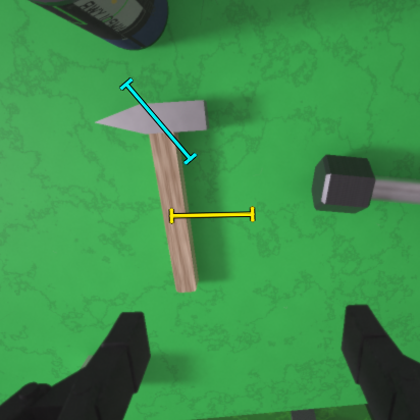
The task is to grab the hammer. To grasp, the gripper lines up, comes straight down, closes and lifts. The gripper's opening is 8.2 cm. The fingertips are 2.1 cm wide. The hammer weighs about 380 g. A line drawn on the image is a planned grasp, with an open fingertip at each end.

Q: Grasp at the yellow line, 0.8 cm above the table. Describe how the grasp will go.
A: A finger hits the hammer on the way in.
